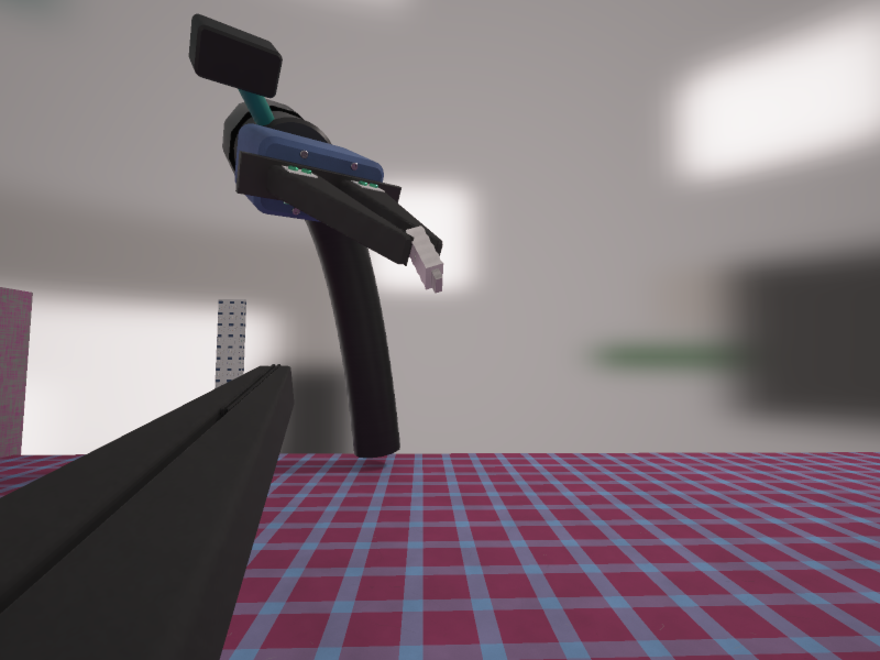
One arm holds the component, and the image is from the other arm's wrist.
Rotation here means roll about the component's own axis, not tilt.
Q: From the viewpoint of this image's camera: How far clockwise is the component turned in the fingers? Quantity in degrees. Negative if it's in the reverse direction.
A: -28.4
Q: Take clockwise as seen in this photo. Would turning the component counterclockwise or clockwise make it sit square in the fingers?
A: Clockwise
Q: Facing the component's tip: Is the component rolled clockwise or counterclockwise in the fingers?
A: Counterclockwise
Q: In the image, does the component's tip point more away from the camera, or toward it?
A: Toward
